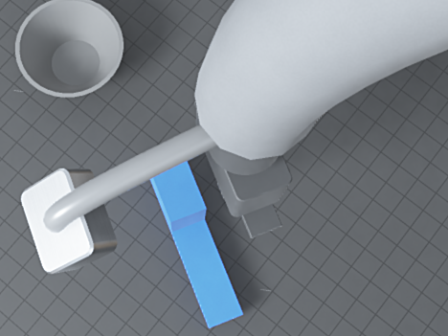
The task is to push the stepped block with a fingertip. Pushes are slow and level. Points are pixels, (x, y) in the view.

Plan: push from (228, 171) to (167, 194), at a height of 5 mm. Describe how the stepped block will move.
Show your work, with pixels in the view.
In the view, it goes mostly left.
The center of mass is at (183, 213). Projected to the push's height, it's at (184, 217).
The push's line passes above the center of mass.
Pushing left, above the center of mass, turns it counterclockwise.
Answer: It slides, and turns counterclockwise by about 15° (seen from above).
